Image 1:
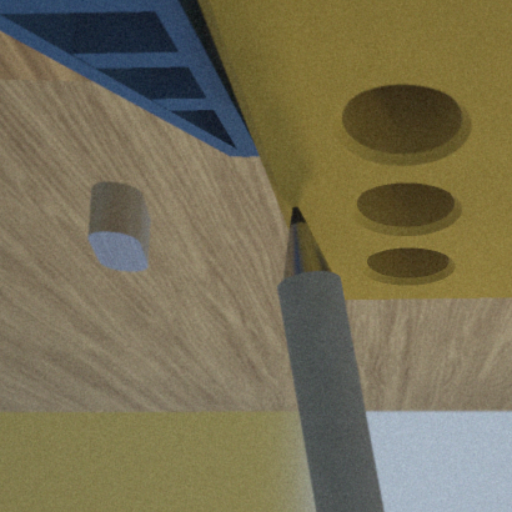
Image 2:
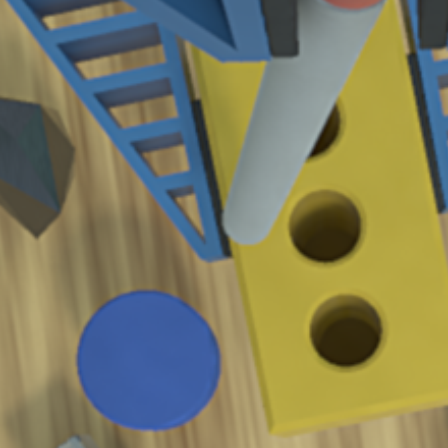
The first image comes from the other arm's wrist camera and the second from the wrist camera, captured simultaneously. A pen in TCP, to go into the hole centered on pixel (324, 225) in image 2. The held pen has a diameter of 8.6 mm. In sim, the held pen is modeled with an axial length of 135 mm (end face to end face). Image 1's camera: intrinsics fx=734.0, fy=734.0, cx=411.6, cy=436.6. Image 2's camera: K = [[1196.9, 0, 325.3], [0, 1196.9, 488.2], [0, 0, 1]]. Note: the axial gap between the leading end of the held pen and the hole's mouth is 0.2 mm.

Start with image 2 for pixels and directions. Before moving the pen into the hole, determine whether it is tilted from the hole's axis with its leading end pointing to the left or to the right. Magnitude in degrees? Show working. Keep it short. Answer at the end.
Leading end at (242, 231)
50 mm back along its center line: (268, 166)
If it were straight, that would be at (204, 166)
The difference has a component of 63.6 px to the right
At about 6.97 px/mm, that's 63.6 / 6.97 = 9.1 mm
Its rear end leans asin(9.1 / 50) = 10° that way, so its leading end points to the left
Answer: left, 10°
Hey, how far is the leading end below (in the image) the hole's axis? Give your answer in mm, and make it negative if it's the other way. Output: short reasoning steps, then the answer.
Leading end at (242, 231), hole at (324, 225)
Gap along the axis ≈ 0.2 mm
Pushed straight in, it lands at (242, 232)
Its miss has a component of 6.2 px toward the bottom of the picture
Scale that way ≈ 5.45 px/mm
Offset = 6.2 / 5.45 = 1.1 mm
Answer: 1.1
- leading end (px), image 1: (295, 208)
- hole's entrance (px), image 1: (405, 211)
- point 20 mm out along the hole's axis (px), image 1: (407, 349)
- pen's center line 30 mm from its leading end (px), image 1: (333, 420)
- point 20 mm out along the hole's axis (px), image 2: (319, 202)
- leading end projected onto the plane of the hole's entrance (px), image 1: (295, 206)
